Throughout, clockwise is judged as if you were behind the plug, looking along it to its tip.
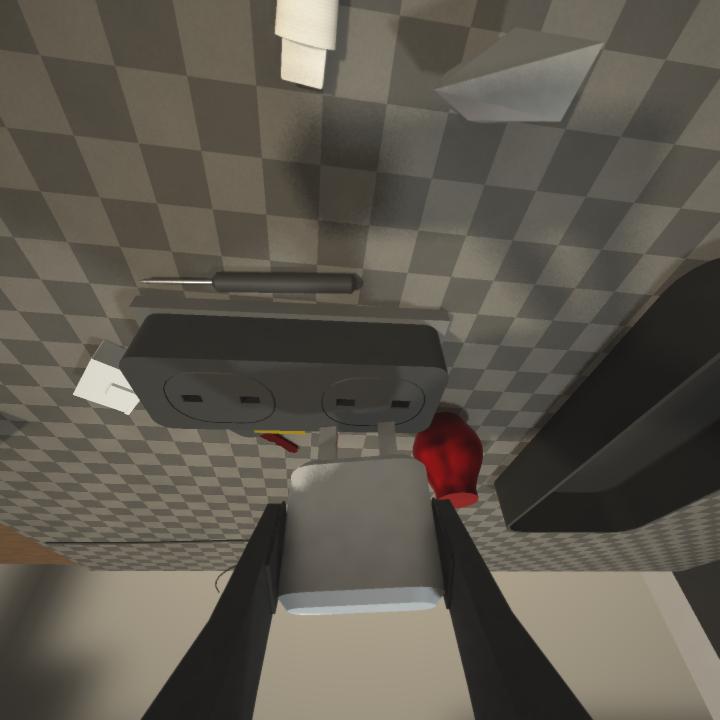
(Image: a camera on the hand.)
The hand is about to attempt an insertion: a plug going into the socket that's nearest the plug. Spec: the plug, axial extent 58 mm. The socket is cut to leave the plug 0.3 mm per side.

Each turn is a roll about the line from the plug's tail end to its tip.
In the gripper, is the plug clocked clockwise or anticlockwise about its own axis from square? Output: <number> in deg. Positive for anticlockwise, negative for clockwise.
7
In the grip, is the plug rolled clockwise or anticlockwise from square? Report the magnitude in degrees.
anticlockwise, 7 deg
